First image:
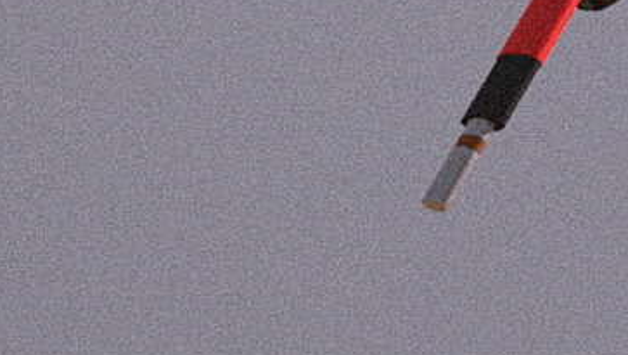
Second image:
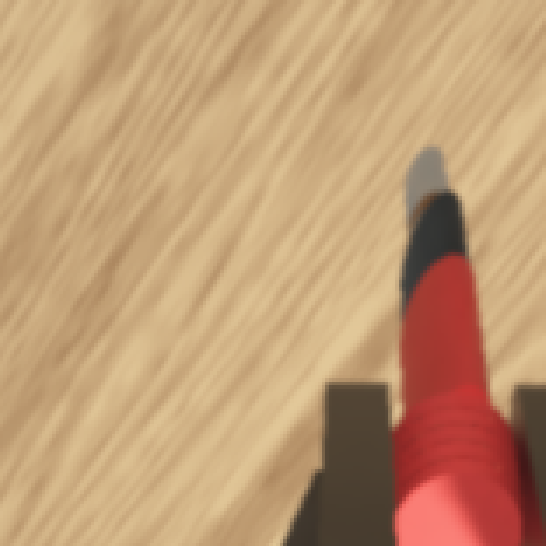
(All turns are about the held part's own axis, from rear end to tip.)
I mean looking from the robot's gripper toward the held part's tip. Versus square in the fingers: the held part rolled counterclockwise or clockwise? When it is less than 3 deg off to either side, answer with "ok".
Clockwise
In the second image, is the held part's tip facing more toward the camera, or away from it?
Away
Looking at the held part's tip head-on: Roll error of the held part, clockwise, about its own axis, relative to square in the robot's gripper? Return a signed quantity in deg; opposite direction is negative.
-15
